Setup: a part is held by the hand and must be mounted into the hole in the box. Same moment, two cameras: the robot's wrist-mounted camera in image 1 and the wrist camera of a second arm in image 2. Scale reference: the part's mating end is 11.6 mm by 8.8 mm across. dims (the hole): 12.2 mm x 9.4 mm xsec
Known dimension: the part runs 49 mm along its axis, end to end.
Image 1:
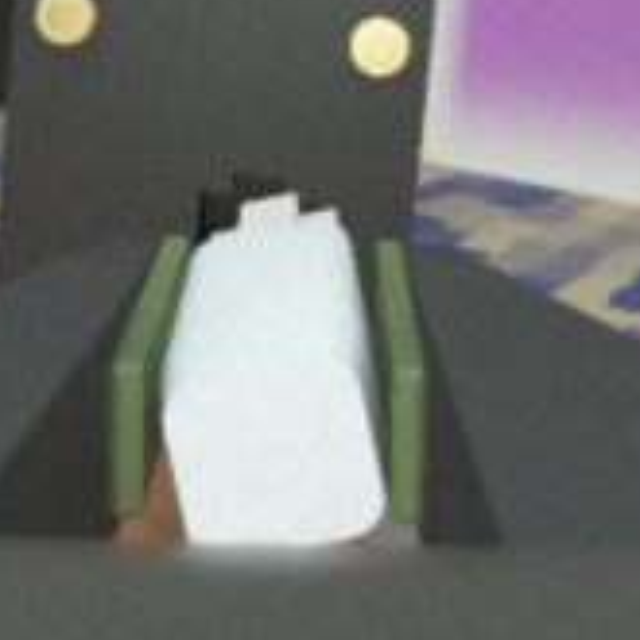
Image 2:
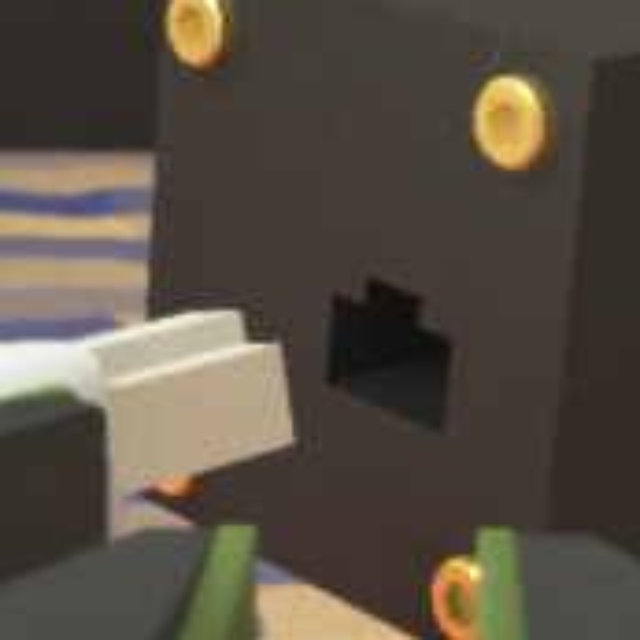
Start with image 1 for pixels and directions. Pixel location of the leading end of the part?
(281, 254)
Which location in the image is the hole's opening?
(255, 230)
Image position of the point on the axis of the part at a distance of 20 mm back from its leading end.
(278, 319)
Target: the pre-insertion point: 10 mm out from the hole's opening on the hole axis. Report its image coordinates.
(250, 254)
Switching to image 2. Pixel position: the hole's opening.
(387, 362)
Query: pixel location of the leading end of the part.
(230, 392)
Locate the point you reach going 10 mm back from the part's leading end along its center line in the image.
(114, 425)
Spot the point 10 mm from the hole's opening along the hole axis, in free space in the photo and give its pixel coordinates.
(286, 389)
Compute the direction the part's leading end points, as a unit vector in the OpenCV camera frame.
[0.69, -0.12, 0.71]
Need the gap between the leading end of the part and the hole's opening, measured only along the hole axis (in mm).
18.0 mm
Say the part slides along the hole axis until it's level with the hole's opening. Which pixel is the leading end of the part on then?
(419, 343)
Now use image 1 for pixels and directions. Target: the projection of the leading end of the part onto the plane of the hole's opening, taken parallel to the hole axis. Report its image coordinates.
(286, 211)
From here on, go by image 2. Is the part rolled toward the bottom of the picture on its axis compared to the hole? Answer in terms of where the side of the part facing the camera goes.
no
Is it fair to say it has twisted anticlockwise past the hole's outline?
Yes
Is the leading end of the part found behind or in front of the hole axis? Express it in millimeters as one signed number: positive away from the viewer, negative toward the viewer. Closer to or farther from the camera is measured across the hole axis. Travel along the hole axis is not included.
-3.8
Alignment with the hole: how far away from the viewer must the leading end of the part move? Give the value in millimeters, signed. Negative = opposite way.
3.8
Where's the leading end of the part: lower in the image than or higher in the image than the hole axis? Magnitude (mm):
higher, 0.8 mm
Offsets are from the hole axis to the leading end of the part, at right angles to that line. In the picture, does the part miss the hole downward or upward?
It misses upward in the picture.
